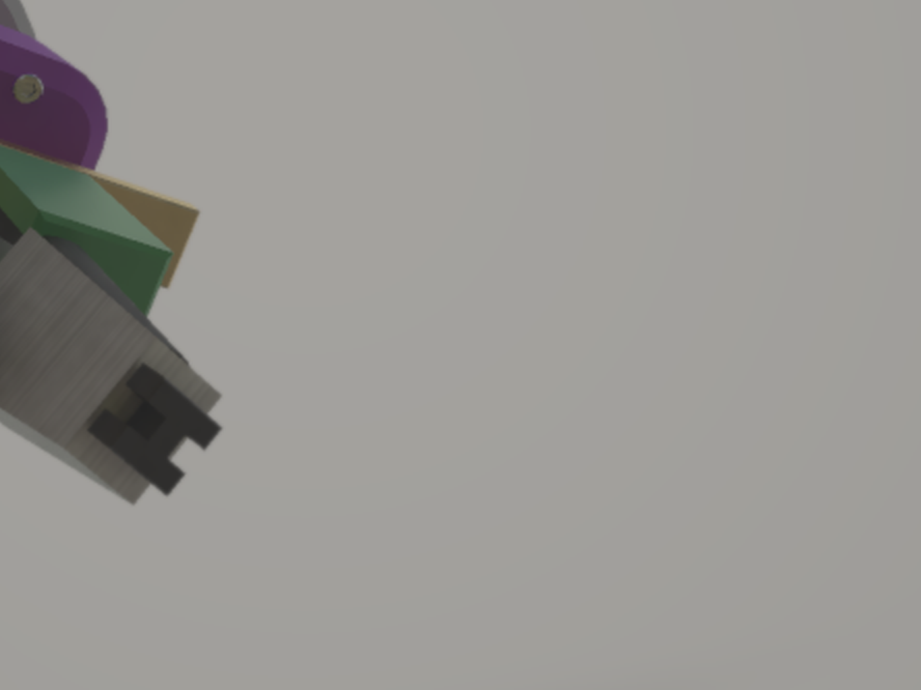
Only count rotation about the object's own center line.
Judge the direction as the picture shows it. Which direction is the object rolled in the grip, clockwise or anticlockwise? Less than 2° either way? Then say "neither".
Clockwise

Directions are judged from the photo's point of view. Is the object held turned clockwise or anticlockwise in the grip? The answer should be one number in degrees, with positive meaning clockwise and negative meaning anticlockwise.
22

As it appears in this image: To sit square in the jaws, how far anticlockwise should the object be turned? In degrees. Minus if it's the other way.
22
